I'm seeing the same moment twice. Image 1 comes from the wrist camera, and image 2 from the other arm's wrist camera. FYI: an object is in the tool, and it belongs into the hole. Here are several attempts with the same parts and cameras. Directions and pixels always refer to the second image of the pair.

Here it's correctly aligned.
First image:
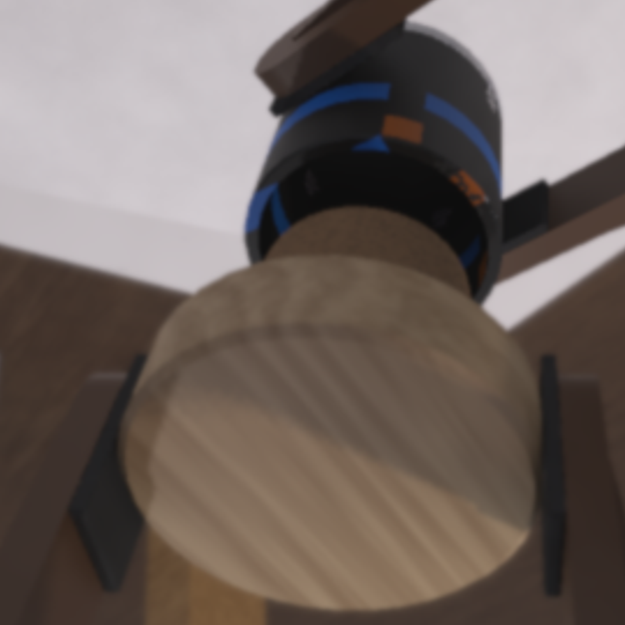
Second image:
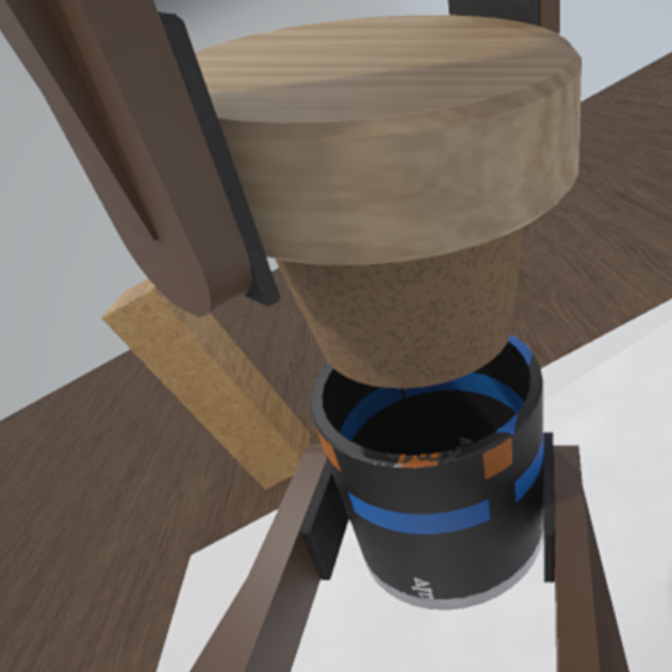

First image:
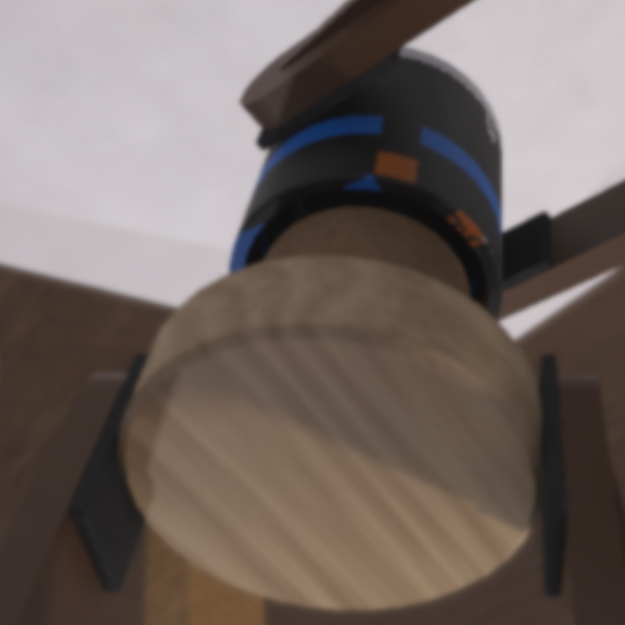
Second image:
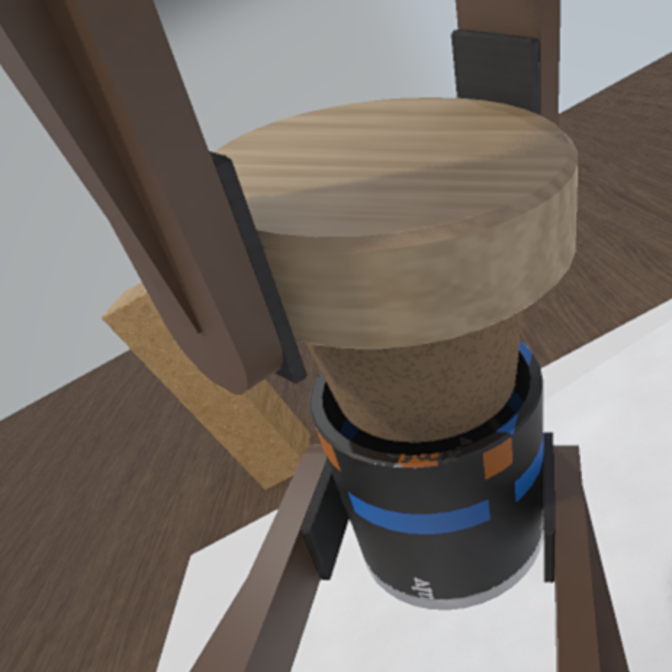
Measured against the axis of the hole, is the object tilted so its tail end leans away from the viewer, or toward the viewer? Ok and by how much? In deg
0 degrees
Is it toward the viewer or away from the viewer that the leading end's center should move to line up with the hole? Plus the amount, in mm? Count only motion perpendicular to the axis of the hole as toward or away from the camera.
0.0 mm
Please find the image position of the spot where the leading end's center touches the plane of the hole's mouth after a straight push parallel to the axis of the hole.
(427, 380)

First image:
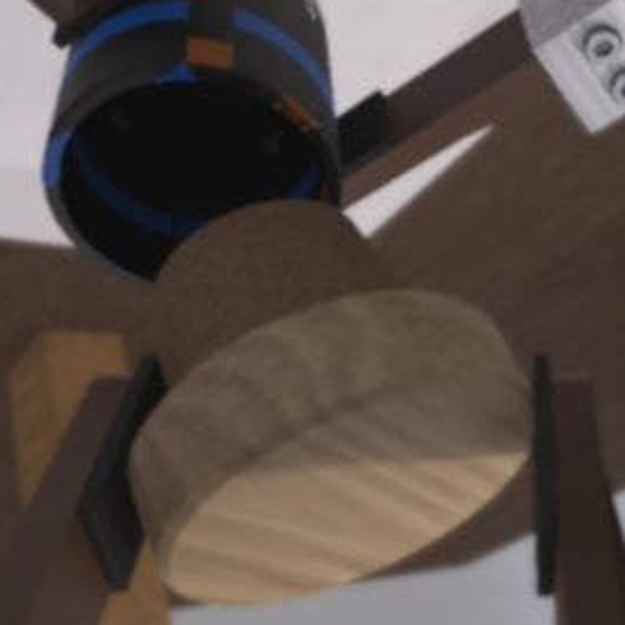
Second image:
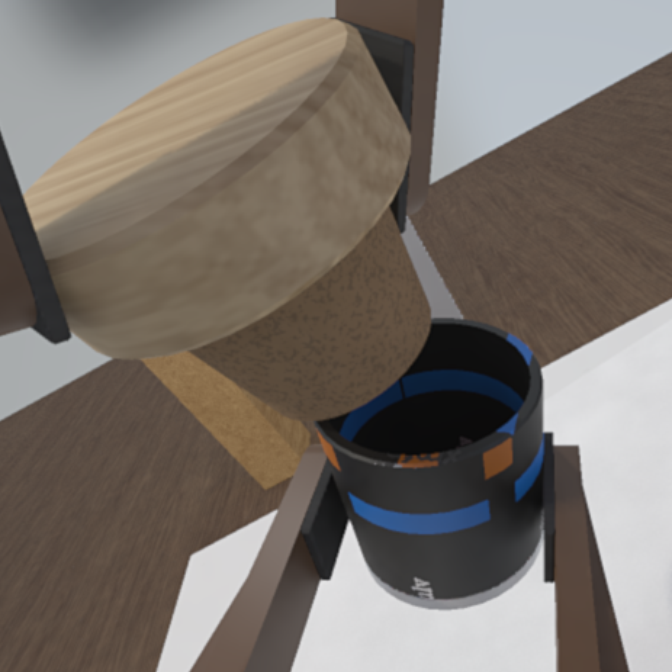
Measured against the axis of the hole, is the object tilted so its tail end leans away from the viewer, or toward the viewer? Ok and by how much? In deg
2 degrees toward
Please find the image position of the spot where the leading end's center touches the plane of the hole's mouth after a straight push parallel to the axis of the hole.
(358, 384)

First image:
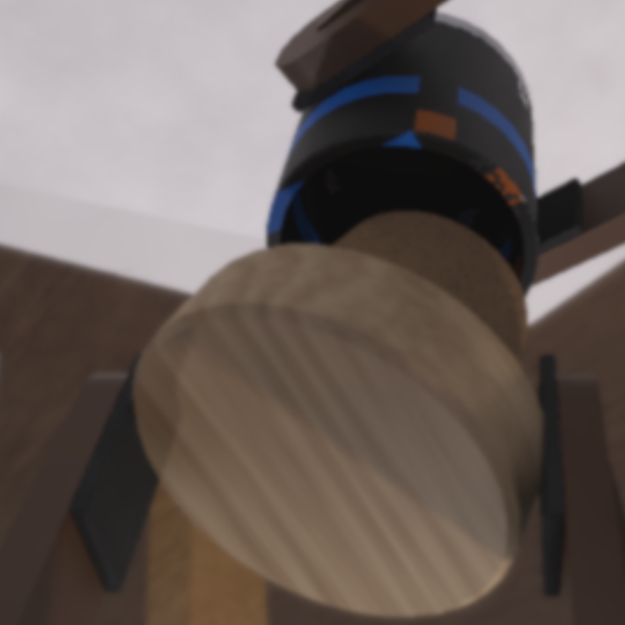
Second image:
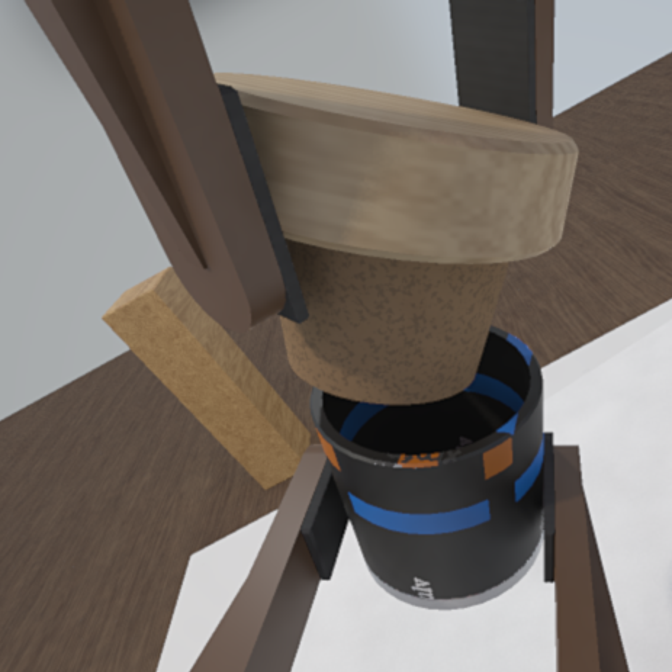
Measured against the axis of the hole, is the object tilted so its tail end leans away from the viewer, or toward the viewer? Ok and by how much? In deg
10 degrees away
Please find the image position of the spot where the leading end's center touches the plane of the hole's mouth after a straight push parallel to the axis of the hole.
(390, 383)
